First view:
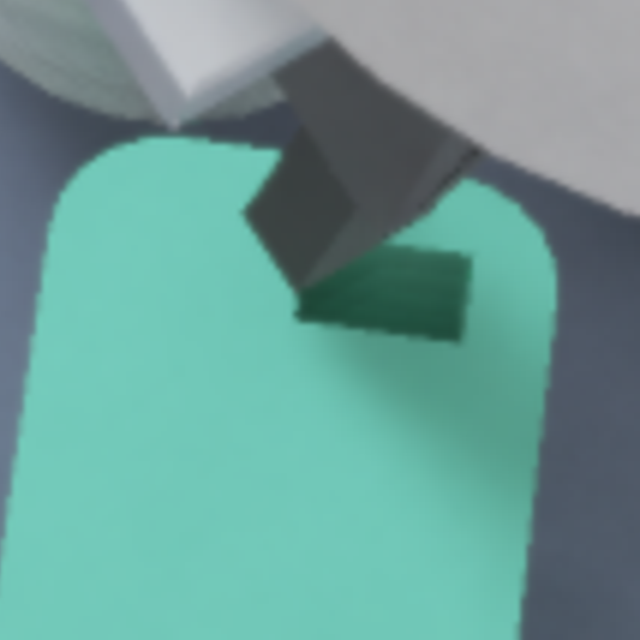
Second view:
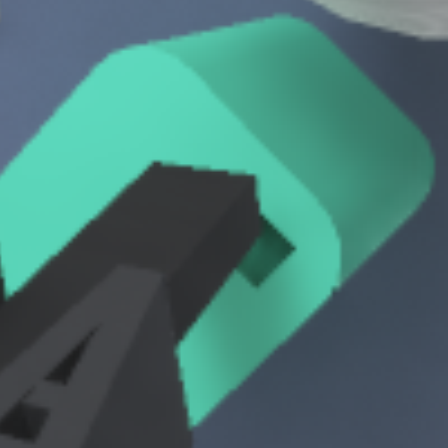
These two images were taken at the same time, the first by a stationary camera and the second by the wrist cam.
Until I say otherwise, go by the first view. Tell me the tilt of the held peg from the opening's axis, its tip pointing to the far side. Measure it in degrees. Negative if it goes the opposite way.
9
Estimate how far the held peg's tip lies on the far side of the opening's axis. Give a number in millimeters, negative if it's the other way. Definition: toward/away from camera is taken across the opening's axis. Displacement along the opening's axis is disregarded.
2
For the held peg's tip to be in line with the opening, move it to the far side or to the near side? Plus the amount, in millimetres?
near side, 2 mm
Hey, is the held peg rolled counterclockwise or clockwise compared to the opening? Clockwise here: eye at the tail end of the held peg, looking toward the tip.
counterclockwise
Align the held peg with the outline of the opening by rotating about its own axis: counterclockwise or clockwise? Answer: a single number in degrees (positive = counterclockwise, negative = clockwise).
-42
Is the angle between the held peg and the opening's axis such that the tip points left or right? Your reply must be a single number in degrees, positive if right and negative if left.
-9
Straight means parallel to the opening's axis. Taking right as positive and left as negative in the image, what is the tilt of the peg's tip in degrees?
-9°
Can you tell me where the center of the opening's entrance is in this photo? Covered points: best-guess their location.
(383, 287)
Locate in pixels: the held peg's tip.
(335, 214)
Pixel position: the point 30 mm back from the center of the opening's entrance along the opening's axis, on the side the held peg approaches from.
(428, 66)
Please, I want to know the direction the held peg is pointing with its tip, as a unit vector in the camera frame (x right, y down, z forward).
[-0.13, 0.25, 0.96]
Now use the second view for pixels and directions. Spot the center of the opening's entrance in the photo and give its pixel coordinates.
(237, 229)
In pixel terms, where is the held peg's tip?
(208, 196)
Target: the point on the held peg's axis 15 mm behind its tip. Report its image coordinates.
(146, 265)
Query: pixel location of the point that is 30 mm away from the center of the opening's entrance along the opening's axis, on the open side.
(104, 314)
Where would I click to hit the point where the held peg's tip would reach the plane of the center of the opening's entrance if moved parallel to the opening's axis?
(224, 187)
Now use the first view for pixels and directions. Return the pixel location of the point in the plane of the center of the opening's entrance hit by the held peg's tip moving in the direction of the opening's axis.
(329, 246)
